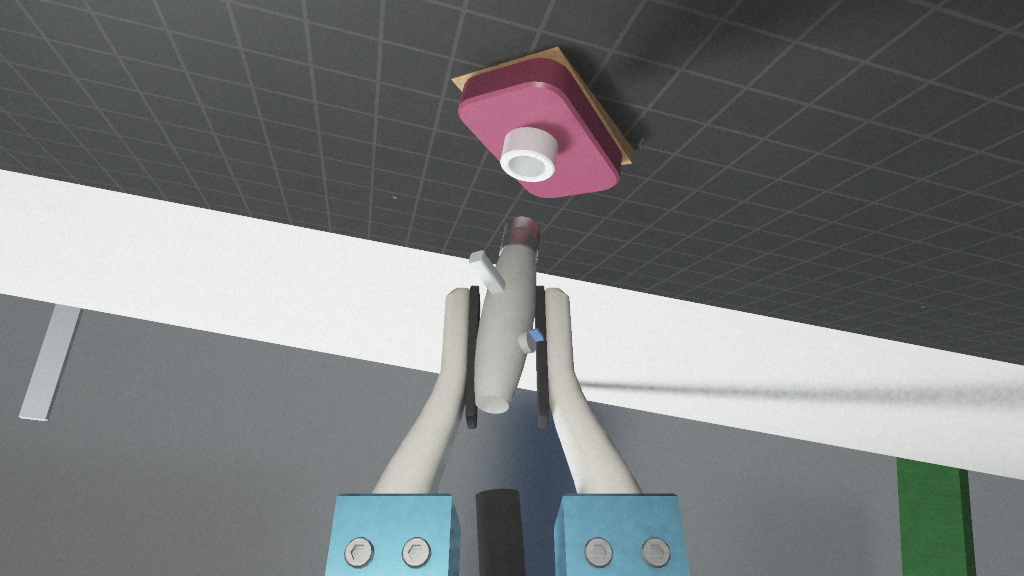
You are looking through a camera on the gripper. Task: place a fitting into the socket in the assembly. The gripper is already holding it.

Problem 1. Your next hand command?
Swing the fitting's tail end 20° away from the camera, pivoting on its tip. Move the fitting 1.6 mm left and 2.2 mm away from the camera. Then slide it straight in.

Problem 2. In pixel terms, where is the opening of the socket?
(527, 167)

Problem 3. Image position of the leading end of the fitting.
(523, 229)

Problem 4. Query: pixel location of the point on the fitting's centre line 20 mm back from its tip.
(510, 298)

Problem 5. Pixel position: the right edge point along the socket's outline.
(545, 171)

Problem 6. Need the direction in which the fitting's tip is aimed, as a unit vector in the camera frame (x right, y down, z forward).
[0.14, -0.75, 0.65]

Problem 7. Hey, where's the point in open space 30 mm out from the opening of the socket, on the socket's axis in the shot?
(504, 287)

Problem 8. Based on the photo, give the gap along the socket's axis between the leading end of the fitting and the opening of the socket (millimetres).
17.0

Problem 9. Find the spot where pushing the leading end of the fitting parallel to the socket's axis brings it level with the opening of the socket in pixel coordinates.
(535, 163)
